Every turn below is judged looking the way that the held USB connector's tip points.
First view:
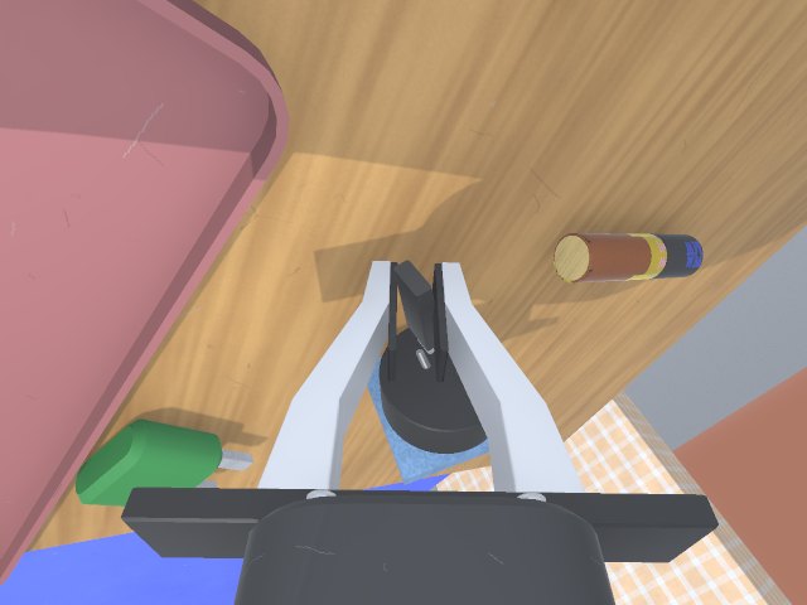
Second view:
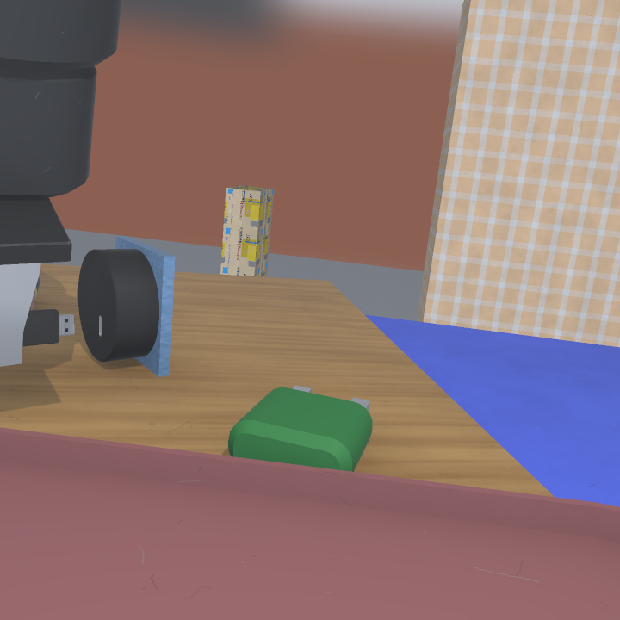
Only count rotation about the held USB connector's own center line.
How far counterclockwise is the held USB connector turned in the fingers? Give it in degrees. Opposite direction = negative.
32
